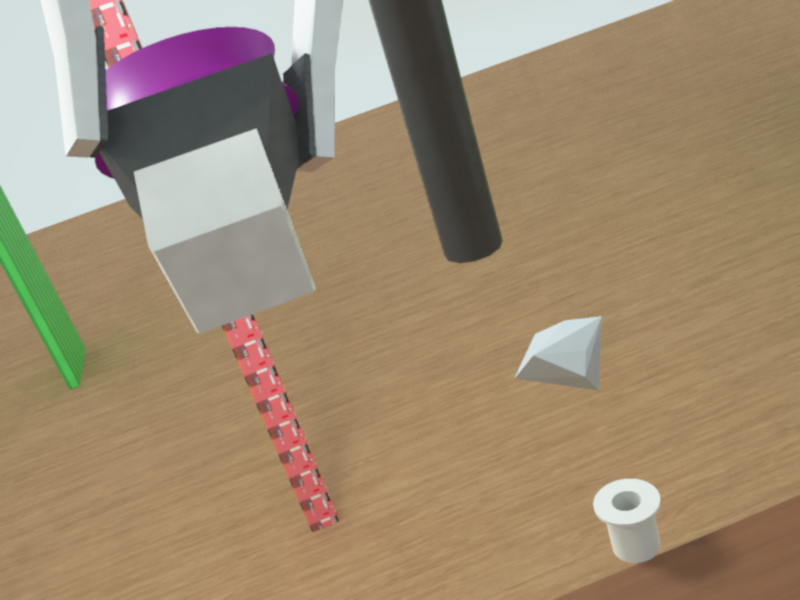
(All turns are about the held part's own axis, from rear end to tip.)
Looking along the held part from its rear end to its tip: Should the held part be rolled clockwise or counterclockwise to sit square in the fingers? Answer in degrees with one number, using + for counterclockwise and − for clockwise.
31
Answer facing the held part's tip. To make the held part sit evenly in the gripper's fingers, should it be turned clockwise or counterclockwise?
Clockwise
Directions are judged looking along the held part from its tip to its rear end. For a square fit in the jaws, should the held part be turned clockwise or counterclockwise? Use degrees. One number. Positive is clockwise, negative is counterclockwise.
31
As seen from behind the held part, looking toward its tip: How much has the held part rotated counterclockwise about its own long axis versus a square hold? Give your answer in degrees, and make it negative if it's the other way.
-31
